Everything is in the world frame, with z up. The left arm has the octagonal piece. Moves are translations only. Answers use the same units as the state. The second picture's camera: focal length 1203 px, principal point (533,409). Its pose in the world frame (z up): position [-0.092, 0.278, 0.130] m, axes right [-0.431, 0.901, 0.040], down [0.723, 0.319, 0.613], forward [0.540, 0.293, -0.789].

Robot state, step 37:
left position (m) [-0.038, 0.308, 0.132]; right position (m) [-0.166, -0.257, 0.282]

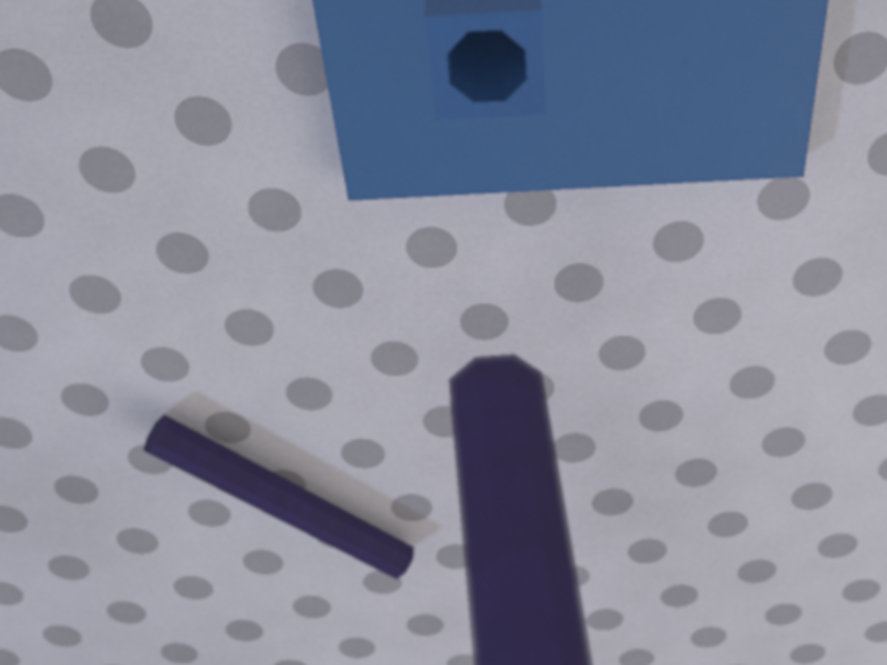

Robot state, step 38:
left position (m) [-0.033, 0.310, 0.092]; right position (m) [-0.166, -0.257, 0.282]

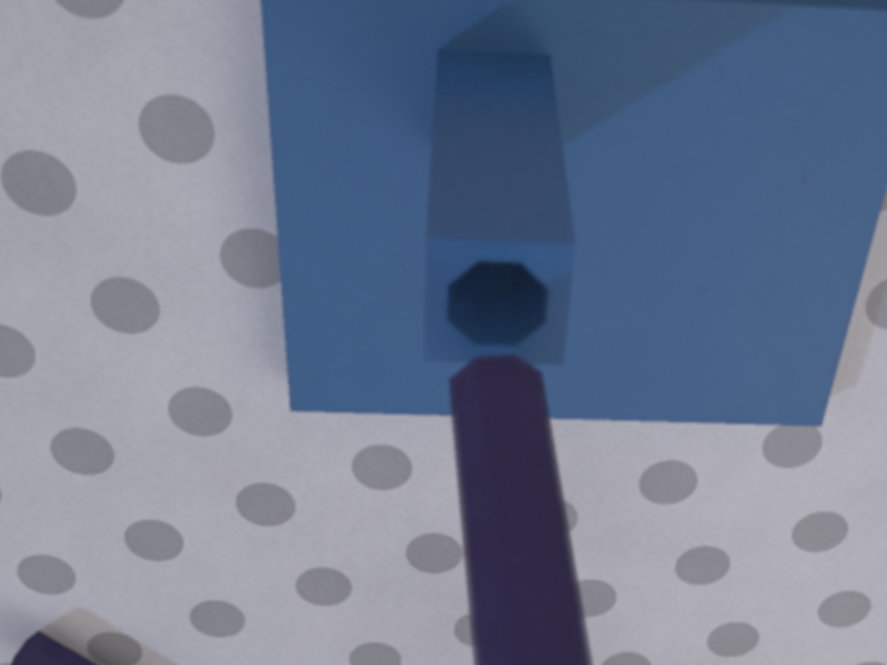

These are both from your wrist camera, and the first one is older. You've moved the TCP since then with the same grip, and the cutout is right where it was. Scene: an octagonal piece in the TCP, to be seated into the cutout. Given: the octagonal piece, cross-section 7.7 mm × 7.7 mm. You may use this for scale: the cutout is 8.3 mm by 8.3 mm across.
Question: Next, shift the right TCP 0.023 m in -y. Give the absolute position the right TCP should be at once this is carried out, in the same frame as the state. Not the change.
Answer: [-0.166, -0.280, 0.282]
